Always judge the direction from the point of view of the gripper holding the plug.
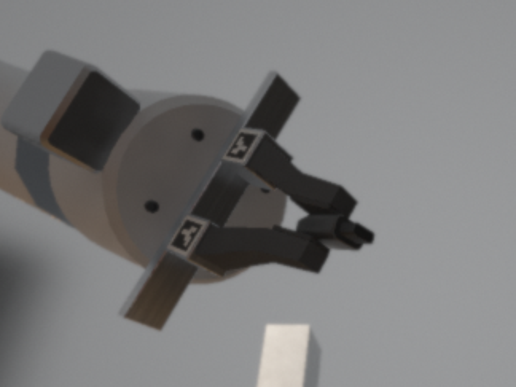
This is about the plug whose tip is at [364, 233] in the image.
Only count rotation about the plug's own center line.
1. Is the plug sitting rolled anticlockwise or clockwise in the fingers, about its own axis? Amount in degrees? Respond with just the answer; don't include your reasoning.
clockwise, 8°
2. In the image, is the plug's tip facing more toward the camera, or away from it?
toward
